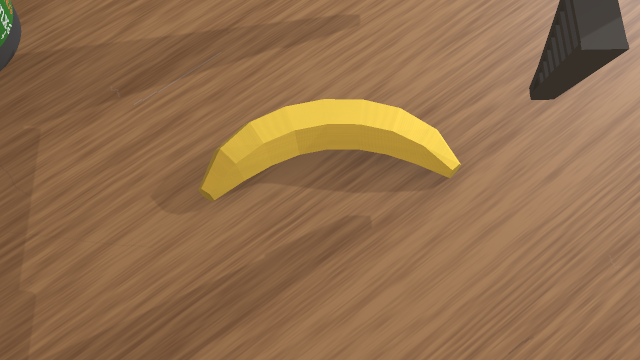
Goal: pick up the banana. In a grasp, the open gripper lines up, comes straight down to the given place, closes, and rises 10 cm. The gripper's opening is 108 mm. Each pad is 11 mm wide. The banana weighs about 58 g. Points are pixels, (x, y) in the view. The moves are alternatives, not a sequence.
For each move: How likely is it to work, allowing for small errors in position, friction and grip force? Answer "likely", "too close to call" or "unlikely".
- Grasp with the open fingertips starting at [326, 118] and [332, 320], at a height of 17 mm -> unlikely
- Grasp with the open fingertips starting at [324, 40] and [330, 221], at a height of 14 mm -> too close to call
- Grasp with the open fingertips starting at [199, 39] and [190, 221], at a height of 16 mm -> unlikely
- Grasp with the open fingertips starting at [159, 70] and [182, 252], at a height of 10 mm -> unlikely
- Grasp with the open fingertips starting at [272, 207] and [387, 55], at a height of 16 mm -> unlikely
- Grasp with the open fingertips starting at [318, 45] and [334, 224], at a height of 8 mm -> likely
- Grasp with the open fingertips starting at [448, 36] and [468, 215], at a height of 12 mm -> unlikely
